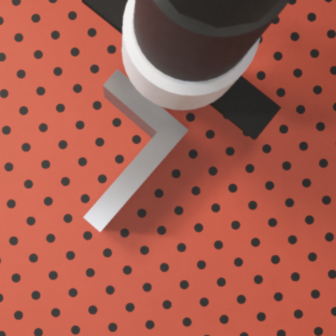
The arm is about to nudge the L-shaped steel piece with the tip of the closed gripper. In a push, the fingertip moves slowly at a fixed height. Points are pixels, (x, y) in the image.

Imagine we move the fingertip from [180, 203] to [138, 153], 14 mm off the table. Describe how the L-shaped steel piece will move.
It slides along with almost no turn.
